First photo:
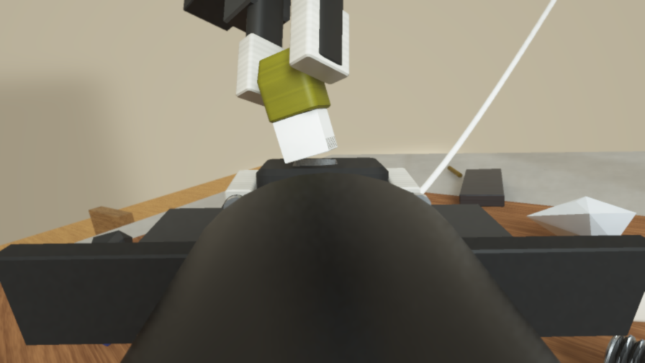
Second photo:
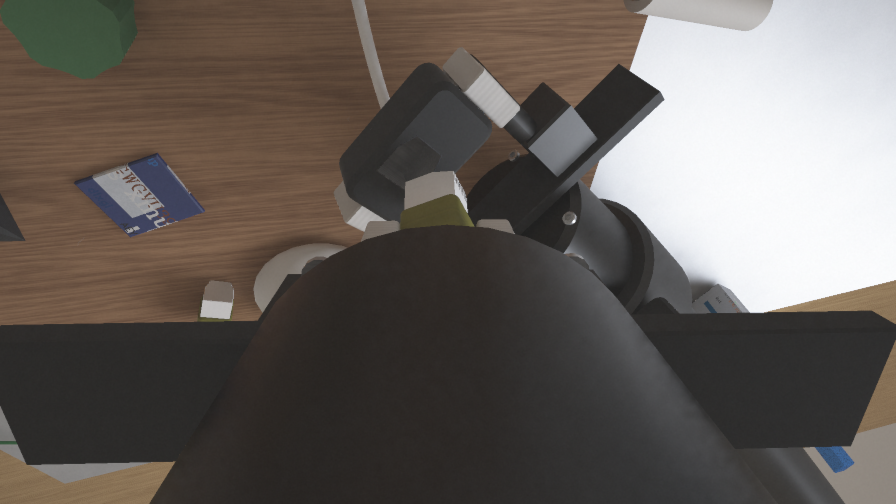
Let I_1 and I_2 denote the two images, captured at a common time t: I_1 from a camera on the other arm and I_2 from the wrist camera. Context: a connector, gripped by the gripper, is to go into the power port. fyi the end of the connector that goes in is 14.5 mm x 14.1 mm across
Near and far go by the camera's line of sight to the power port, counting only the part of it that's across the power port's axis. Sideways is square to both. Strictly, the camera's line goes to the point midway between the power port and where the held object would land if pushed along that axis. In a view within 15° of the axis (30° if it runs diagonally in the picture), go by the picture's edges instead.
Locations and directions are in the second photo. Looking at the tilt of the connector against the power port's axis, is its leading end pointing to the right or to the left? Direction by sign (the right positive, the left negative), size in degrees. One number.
+17
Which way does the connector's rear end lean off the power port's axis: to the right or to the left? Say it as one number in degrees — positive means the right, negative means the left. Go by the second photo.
-17
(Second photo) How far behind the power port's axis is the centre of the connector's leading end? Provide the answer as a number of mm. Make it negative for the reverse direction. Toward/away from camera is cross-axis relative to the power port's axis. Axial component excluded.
+9.5
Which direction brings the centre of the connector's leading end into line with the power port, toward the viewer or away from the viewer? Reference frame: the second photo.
Toward
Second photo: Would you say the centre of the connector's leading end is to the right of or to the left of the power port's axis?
Right
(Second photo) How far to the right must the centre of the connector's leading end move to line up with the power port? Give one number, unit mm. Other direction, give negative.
-3.1
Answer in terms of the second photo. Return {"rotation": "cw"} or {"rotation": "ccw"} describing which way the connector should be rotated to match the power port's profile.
{"rotation": "ccw"}
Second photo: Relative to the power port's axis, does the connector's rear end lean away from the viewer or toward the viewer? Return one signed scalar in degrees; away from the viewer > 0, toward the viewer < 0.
0
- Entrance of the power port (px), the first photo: [315, 162]
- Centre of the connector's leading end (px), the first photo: [313, 154]
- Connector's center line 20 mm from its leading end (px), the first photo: [295, 95]
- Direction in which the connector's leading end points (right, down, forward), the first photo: [0.29, 0.95, 0.13]
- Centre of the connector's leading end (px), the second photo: [437, 190]
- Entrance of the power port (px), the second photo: [412, 165]
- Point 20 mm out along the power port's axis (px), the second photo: [430, 201]
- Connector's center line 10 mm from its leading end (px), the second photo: [438, 212]
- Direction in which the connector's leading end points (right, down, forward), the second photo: [-0.02, -0.73, 0.68]
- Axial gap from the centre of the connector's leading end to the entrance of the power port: 4.1 mm
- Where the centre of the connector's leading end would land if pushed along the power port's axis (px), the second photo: [433, 183]
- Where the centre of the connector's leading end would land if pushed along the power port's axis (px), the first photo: [313, 167]
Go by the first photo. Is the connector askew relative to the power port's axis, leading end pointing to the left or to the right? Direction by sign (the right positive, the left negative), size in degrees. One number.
+16
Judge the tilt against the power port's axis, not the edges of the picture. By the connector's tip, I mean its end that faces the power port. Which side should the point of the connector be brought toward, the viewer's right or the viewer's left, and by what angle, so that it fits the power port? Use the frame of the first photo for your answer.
The viewer's left, 16°
